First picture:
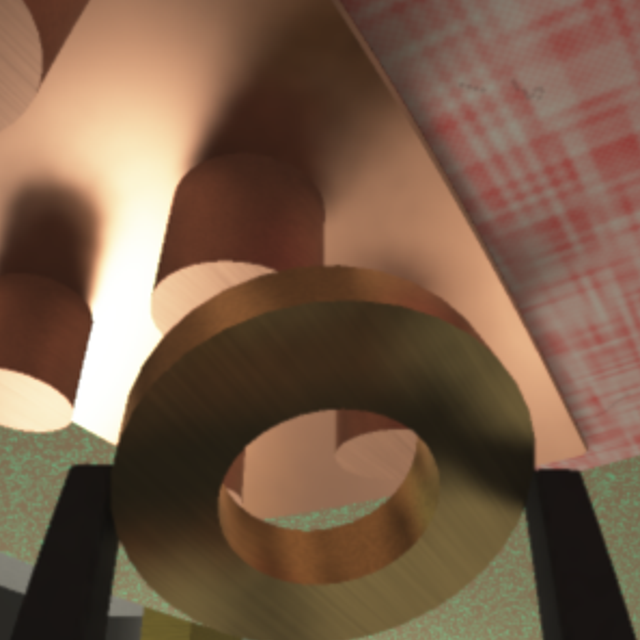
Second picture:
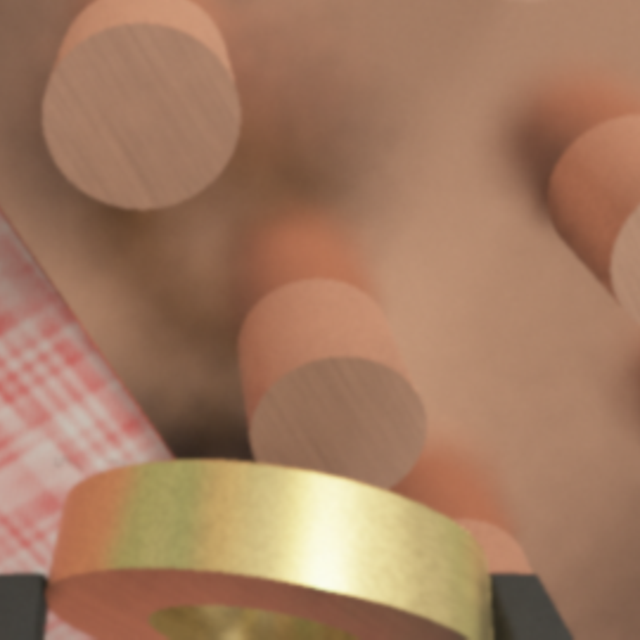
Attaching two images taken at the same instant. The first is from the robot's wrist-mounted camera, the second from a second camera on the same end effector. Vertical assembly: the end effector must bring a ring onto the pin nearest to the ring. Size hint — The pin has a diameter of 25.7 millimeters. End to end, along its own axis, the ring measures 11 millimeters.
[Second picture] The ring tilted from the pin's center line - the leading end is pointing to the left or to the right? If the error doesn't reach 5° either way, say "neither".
right
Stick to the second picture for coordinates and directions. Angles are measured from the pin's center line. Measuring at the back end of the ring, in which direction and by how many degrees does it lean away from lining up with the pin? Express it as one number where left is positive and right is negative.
+15°
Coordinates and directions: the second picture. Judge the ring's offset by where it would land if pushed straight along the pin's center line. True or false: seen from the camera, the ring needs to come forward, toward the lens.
False
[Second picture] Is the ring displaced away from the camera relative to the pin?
No
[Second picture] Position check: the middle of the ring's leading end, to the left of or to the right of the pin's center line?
left
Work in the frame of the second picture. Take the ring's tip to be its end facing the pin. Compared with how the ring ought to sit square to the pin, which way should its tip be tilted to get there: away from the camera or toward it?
Away from the camera
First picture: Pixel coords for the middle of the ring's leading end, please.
[318, 453]
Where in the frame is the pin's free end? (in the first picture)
[235, 318]
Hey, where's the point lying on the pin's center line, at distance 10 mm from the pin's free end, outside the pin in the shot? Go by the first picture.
[228, 377]
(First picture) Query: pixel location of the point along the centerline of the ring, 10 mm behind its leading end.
[330, 501]
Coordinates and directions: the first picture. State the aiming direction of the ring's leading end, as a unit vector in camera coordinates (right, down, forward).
[-0.17, -0.45, 0.88]
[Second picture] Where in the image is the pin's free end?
[338, 432]
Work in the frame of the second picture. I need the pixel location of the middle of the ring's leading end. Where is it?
[268, 541]
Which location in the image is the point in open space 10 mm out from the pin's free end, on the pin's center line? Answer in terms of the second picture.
[352, 481]
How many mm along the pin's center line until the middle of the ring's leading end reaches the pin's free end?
21 mm
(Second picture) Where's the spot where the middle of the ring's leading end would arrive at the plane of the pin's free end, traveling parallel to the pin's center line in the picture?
[251, 430]
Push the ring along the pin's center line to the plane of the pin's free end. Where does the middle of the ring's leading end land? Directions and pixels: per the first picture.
[321, 321]
